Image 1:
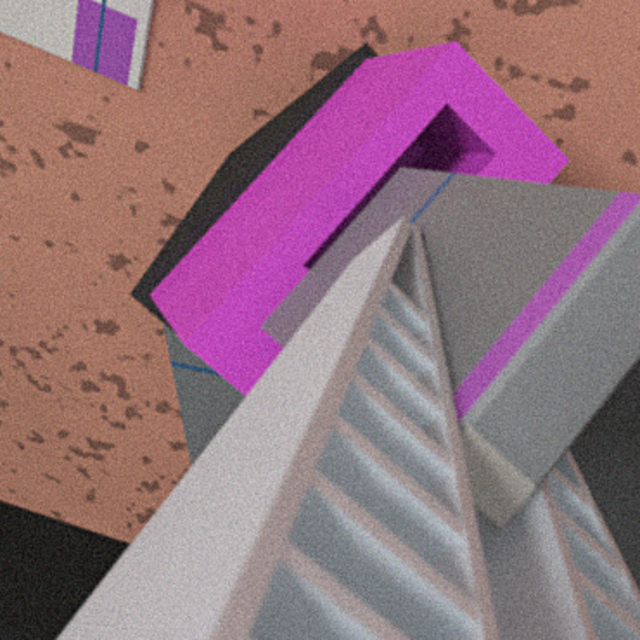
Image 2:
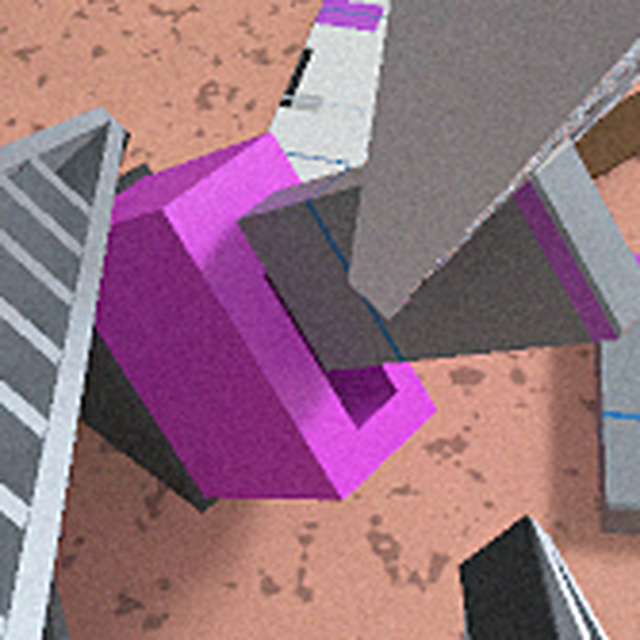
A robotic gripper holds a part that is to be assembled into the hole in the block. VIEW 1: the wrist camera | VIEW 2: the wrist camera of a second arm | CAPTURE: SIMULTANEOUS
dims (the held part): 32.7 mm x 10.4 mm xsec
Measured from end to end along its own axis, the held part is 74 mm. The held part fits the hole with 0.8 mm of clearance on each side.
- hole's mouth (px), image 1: [402, 207]
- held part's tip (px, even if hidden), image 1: [354, 266]
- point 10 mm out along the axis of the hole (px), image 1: [423, 212]
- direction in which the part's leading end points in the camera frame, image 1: [-0.35, -0.05, 0.94]
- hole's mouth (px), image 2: [332, 334]
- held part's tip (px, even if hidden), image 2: [298, 281]
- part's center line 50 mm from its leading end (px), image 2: [476, 245]
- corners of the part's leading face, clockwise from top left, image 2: [238, 222], [271, 197], [356, 338], [325, 365]
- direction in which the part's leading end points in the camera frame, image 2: [-0.56, 0.14, 0.81]
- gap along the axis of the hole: 0.2 mm
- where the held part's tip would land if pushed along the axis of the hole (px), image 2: [298, 281]
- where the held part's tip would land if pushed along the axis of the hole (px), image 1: [353, 266]
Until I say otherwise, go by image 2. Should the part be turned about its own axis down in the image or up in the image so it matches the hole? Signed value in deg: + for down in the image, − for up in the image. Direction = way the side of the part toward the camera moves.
0.1
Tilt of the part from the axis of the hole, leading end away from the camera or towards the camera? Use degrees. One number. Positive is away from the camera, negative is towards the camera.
0.0
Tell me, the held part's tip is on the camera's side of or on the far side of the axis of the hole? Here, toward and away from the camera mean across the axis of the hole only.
camera's side
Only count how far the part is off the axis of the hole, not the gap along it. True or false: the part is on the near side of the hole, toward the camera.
True
